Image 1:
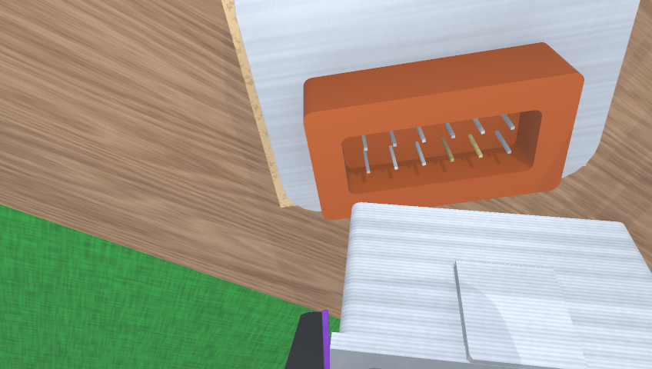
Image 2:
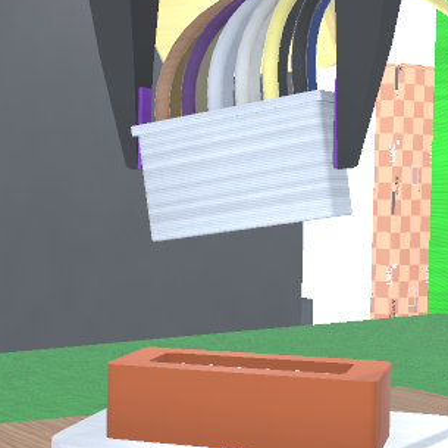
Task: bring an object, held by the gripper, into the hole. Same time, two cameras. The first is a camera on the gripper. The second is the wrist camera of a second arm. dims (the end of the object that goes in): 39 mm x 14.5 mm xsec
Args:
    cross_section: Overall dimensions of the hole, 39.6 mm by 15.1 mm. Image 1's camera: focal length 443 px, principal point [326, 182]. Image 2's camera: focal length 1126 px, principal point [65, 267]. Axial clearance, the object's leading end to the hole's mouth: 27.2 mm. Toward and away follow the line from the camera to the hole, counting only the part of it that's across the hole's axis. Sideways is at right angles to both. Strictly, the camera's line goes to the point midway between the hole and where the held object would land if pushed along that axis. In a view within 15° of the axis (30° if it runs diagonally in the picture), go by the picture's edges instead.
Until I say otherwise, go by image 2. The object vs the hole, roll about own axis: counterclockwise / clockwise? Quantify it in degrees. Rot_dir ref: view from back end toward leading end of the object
clockwise, 8°
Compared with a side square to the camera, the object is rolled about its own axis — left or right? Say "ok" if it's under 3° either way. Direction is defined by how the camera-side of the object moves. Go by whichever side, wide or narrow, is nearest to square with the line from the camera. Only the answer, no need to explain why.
left
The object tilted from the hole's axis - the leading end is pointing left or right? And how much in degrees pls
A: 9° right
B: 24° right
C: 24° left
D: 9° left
A
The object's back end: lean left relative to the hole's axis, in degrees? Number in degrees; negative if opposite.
9
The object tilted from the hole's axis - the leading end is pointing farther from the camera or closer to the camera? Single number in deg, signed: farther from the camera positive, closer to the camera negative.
-2
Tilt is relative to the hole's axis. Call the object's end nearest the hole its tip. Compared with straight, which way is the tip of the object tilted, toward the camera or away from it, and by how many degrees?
Toward the camera, 2°
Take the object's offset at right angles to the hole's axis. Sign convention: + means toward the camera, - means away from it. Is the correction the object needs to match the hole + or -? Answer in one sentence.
The correction is +.
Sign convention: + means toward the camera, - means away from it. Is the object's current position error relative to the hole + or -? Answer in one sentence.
The error is -.
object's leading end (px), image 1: [475, 244]
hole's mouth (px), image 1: [440, 154]
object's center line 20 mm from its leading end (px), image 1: [499, 366]
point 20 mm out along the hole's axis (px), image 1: [468, 221]
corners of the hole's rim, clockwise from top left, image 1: [340, 138], [543, 108], [532, 170], [349, 195]
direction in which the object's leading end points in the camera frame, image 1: [0.11, -0.64, 0.76]
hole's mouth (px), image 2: [250, 362]
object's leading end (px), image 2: [250, 228]
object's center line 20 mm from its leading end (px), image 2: [237, 131]
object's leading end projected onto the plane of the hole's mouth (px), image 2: [248, 360]
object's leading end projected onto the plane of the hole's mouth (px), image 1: [435, 146]
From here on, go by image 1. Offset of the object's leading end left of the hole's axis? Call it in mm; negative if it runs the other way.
0
